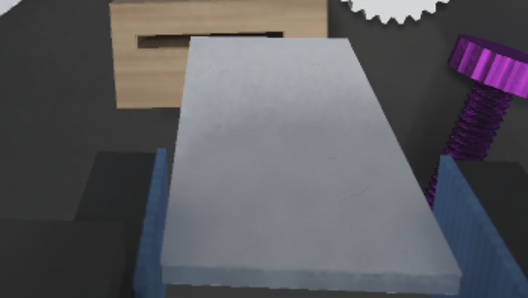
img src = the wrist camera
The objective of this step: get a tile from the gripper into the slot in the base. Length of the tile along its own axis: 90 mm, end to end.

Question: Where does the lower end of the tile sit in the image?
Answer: [268, 43]
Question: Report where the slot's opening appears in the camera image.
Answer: [209, 40]
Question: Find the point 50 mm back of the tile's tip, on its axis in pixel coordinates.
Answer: [284, 136]
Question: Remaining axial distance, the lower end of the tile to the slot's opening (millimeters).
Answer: Can't tell exactly when looking along the axis: probably 0 to 19 mm. A side view would help.
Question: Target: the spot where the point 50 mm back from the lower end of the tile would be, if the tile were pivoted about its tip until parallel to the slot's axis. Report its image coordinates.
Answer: [264, 103]
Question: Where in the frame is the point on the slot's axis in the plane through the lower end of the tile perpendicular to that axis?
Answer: [205, 48]
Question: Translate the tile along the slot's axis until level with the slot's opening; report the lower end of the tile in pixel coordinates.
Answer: [268, 35]
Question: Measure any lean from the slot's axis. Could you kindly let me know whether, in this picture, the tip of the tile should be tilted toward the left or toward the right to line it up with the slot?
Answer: The tip should be tilted toward the right.
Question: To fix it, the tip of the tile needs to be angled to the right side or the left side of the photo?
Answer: It needs to be angled to the right side.
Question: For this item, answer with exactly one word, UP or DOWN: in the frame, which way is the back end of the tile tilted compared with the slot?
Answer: DOWN
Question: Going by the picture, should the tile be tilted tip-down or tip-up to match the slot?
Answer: tip-down
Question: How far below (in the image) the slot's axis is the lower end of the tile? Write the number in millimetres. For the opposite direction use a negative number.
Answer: -1.7
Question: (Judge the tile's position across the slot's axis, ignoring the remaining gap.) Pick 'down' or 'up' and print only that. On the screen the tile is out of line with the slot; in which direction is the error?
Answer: up
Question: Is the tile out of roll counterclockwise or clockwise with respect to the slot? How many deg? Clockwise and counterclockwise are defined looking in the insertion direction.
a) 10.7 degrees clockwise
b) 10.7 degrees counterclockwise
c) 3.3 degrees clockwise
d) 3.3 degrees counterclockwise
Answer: c
